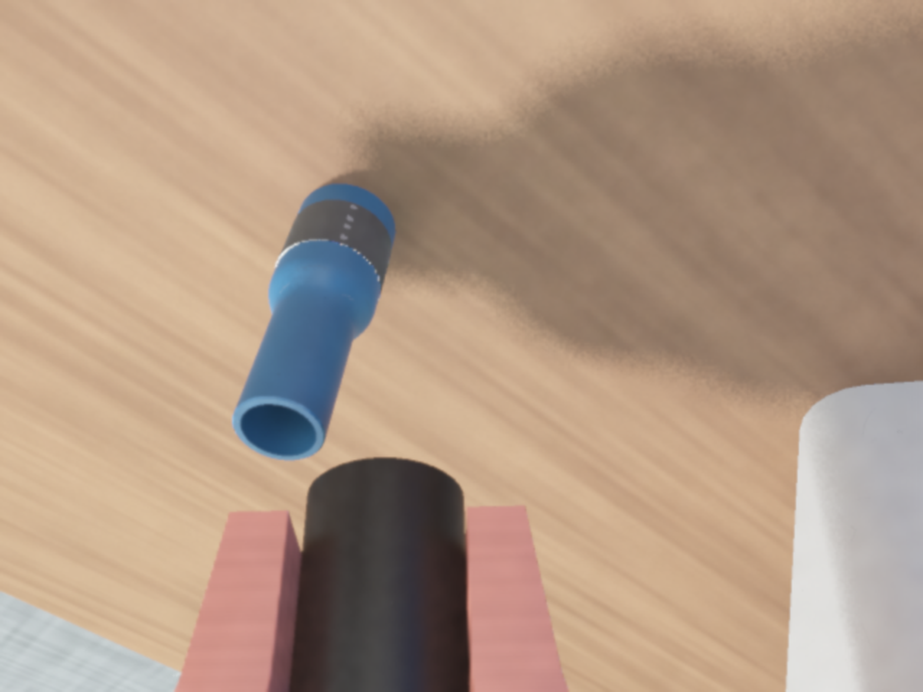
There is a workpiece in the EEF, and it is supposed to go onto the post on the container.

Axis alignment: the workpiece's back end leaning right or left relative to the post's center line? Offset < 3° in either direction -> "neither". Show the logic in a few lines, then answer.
Leading end at (386, 497)
10 mm back along its center line: (383, 586)
If it were straight, that would be at (369, 579)
The difference has a component of 16.3 px right
At about 10.23 px/mm, that's 16.3 / 10.23 = 1.6 mm
Its back end leans asin(1.6 / 10) = 9° that way, so its leading end points left
So: Right
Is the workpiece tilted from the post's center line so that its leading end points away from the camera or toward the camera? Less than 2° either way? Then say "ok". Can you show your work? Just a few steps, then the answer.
If it were straight, the workpiece would be seen about 53° from end-on
It's seen about 60° from end-on
Its back end leans 60 - 53 = 7° away from the camera, so its leading end points toward the camera
So: Toward
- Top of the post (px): (278, 430)
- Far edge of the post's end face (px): (272, 459)
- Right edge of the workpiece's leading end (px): (461, 504)
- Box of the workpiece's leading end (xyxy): [307, 455, 463, 533]
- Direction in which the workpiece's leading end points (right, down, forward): [-0.03, -0.78, 0.63]
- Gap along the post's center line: 5.5 mm
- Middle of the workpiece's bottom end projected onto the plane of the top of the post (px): (394, 457)
